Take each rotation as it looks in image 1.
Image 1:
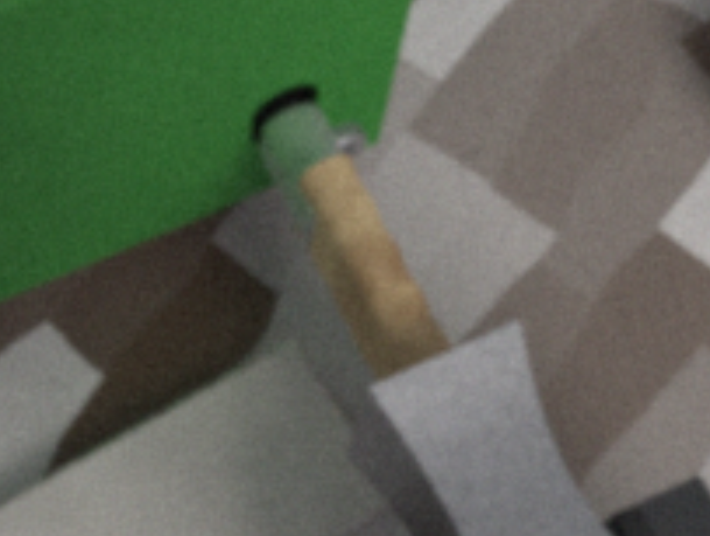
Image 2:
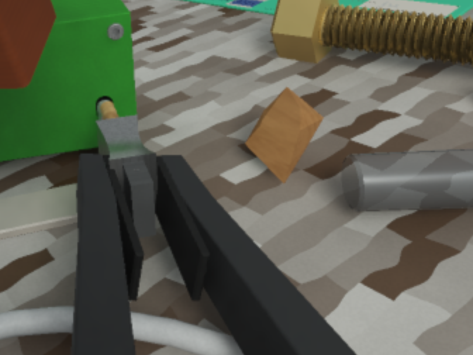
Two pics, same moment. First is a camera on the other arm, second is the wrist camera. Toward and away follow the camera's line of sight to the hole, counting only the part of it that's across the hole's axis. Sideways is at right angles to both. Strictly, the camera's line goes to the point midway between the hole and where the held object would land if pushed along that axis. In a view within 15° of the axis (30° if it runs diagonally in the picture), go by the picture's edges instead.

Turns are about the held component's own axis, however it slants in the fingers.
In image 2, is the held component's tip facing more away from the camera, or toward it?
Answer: away
